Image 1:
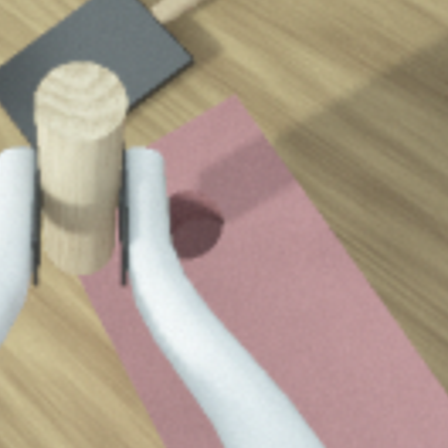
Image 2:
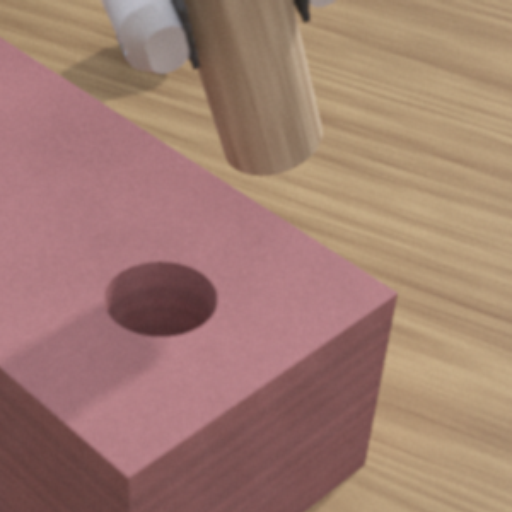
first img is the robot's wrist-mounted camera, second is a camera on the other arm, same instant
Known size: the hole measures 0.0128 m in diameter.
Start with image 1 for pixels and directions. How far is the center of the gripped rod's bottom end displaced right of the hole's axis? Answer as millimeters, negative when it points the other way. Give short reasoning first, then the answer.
Lower end at x=80, y=243, hole at x=186, y=224
Gap along the axis ≈ 13.6 mm
Pushed straight in, it lands at x=103, y=271
Its miss has a component of 84.5 px left
Scale that way ≈ 5.71 px/mm
Offset = 84.5 / 5.71 = 14.8 mm
=> -14.8
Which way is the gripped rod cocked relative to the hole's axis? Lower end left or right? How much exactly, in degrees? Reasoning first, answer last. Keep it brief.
Lower end at x=80, y=243
30 mm back along its center line: x=80, y=156
If it were straight, that would be at x=14, y=163
The difference has a component of 63.2 px right
At about 7.15 px/mm, that's 63.2 / 7.15 = 8.8 mm
Its top leans asin(8.8 / 30) = 17° that way, so its lower end points left
=> left, 17°
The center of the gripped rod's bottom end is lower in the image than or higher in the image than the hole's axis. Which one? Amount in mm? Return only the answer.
lower, 6.8 mm
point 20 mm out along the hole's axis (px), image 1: x=160, y=176
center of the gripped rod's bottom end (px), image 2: x=272, y=141
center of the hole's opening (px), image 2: x=160, y=298
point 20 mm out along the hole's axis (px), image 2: x=159, y=145
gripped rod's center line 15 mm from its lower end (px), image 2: x=241, y=25
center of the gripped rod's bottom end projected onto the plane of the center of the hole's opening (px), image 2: x=265, y=239
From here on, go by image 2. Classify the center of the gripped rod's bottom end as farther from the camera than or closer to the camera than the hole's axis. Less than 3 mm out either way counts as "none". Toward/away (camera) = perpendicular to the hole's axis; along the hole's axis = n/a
farther
